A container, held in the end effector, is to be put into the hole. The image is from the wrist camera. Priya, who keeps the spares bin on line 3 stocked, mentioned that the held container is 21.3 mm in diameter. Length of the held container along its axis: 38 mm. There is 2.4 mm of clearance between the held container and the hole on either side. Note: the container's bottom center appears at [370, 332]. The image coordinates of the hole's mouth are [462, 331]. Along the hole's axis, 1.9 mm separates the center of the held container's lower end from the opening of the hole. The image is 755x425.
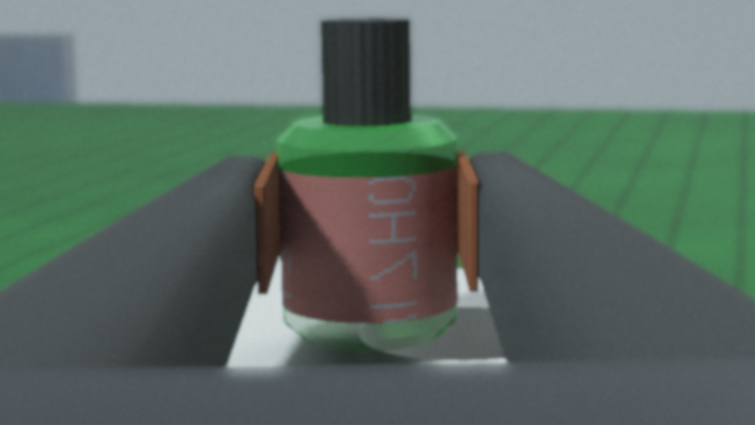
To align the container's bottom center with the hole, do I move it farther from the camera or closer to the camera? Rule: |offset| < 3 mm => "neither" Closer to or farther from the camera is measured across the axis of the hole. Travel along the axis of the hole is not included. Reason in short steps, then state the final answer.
Bottom at [370, 332], hole at [462, 331]
Gap along the axis ≈ 1.9 mm
Pushed straight in, it lands at [370, 347]
Its miss has a component of 14.7 px closer to the camera
Scale that way ≈ 2.15 px/mm
Offset = 14.7 / 2.15 = 6.8 mm
=> Farther
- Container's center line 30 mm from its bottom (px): [366, 85]
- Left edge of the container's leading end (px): [299, 332]
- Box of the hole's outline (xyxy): [359, 306, 565, 360]
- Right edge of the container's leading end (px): [441, 331]
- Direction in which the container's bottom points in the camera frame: [0.01, 0.99, 0.15]
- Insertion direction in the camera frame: [0.01, 0.99, 0.15]
